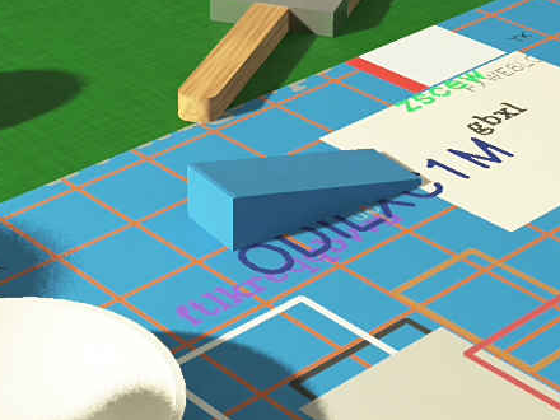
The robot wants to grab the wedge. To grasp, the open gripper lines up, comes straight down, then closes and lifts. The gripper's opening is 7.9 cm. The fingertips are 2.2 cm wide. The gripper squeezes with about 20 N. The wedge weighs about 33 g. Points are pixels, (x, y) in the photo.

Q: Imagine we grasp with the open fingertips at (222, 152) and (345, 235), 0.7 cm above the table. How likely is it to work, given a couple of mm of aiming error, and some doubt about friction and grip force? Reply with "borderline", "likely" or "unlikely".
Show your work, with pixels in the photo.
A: Way in: clear.
The fingers overlap it by 1.1 cm from their tips.
Width at the pads: 3.1 cm
Once gripped, the pads press on it head-on.
Weight: about 33 g
Center of mass: (282, 191), 0.1 cm horizontally from the middle of where it's gripped
The pads can hold that.
Answer: likely
